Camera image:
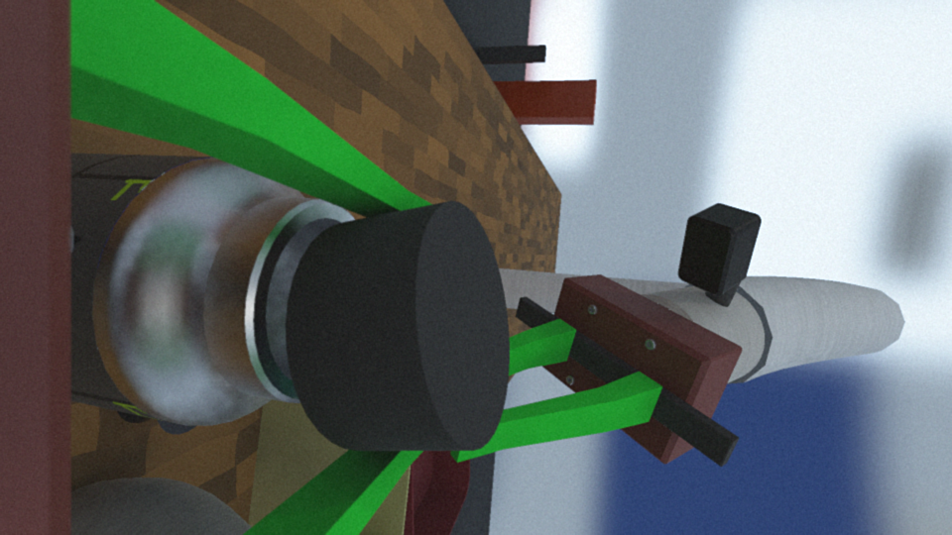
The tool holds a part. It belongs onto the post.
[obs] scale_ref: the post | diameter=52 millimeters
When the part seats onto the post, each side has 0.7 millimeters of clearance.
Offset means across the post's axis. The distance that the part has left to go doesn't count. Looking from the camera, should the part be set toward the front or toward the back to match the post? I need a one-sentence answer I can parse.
It should be set toward the front.

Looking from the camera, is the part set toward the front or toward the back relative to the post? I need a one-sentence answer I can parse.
It is set toward the back.

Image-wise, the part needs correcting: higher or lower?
Higher

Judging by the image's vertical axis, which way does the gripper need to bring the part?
Up

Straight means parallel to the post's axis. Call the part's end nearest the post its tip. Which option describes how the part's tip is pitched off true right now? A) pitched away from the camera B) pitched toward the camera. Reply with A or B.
A

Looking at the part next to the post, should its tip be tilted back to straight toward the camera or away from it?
Its tip should be tilted back toward the camera.

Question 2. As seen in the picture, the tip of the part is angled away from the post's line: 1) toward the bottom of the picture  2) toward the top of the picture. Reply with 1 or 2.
1

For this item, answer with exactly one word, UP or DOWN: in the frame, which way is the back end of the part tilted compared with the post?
UP

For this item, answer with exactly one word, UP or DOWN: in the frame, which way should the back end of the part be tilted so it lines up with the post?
DOWN
